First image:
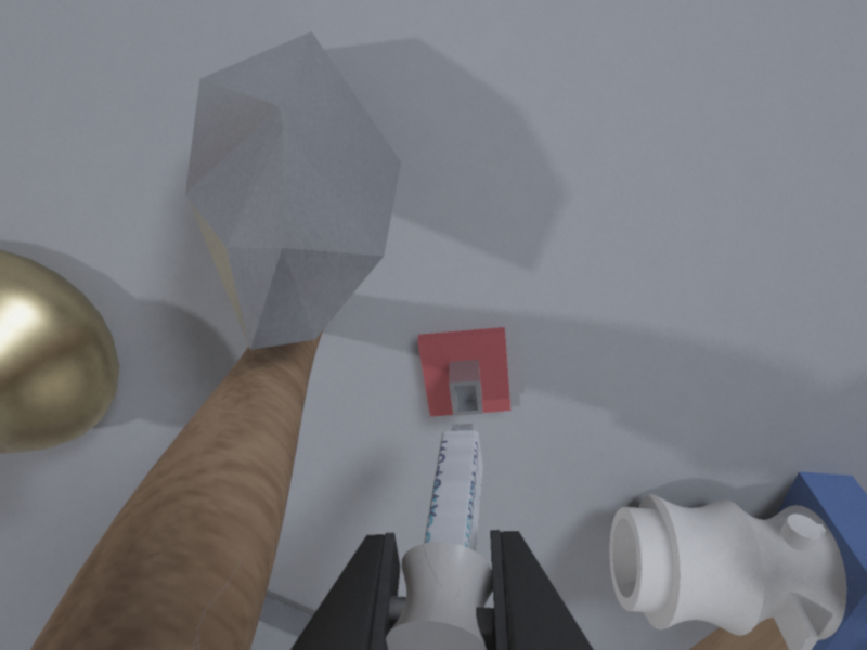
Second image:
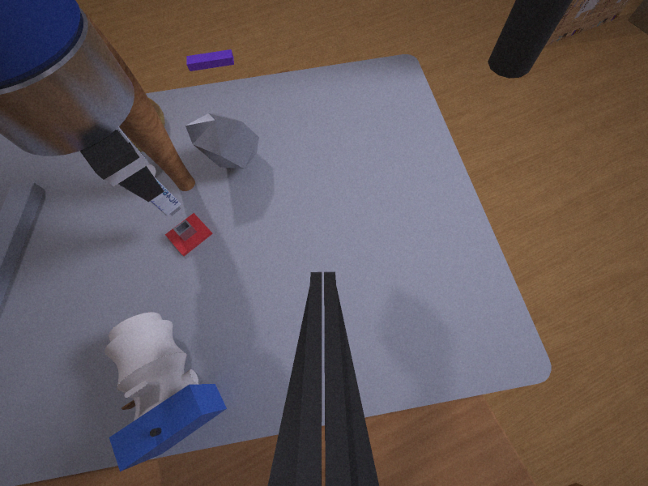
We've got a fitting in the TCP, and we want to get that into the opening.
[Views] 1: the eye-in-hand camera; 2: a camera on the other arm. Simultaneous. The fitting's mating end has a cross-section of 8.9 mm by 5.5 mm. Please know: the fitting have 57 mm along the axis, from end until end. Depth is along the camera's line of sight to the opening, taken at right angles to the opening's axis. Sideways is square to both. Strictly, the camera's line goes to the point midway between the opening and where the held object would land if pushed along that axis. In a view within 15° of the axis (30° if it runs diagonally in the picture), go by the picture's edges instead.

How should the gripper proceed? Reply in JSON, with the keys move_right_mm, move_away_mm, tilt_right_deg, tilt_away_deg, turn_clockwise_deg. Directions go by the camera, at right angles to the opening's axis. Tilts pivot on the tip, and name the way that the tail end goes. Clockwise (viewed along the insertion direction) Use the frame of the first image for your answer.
{"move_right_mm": 0.7, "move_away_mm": 4.8, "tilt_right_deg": 6, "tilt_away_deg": -3, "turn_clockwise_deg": 1}

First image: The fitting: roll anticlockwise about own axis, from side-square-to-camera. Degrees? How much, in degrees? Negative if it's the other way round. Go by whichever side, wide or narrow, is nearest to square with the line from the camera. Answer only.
12

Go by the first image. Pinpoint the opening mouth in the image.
(466, 398)

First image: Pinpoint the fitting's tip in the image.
(464, 435)

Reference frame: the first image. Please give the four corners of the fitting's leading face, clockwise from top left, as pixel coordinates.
(452, 424), (472, 423), (476, 447), (456, 447)

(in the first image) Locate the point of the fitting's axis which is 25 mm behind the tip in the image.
(455, 513)

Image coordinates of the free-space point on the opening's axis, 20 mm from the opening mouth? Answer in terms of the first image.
(467, 444)

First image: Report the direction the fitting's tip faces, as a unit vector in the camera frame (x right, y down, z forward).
[0.13, -0.56, 0.82]

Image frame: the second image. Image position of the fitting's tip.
(174, 210)

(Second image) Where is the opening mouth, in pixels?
(182, 227)

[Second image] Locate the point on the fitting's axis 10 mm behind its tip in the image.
(167, 203)

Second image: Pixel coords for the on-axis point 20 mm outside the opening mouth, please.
(170, 215)

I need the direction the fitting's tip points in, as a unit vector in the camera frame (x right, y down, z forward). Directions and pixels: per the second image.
[0.14, 0.44, 0.89]

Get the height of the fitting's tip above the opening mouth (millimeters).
21.8 mm

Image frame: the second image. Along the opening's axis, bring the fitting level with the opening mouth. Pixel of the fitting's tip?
(187, 223)

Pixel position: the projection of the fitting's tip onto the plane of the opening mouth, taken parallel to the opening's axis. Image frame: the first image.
(463, 385)
